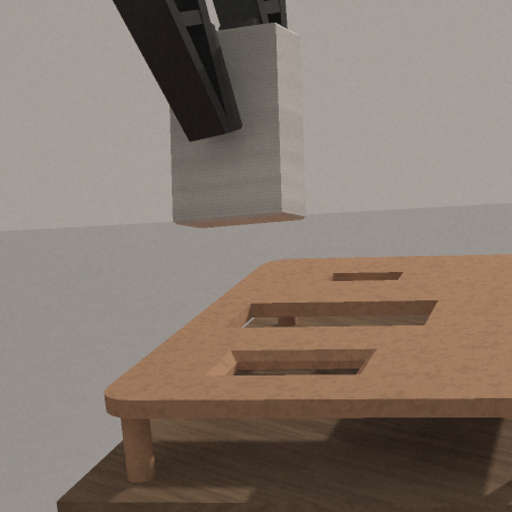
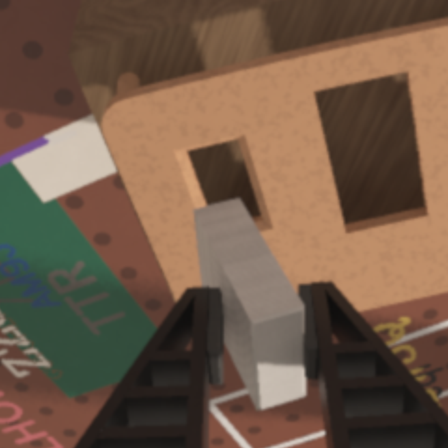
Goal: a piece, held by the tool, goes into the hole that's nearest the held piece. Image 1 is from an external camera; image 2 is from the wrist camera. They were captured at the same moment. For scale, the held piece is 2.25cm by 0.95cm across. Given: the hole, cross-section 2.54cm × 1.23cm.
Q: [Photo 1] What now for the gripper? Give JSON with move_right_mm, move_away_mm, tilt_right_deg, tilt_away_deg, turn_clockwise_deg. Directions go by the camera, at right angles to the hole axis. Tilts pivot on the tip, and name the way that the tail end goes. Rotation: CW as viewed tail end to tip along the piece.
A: {"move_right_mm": 7.6, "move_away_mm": -2.0, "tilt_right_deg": -3, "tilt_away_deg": -16, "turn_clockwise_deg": -12}
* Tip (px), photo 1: (239, 222)
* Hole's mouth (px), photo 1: (292, 362)
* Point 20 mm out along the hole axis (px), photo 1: (284, 258)
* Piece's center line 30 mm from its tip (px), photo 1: (234, 61)
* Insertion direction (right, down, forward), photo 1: [0.05, 0.97, 0.23]
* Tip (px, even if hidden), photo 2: (219, 247)
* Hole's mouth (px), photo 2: (225, 191)
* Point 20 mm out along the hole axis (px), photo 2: (229, 249)
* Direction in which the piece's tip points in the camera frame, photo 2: [-0.40, -0.57, 0.72]
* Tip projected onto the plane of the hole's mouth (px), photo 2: (215, 166)
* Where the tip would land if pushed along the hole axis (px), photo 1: (252, 362)
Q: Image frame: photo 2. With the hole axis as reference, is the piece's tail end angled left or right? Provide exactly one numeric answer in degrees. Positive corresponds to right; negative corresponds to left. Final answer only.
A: 16
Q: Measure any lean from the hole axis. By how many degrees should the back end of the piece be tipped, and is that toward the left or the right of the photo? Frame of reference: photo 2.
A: 16°, toward the left.
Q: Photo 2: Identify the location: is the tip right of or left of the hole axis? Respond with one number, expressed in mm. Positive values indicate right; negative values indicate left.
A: -2.0
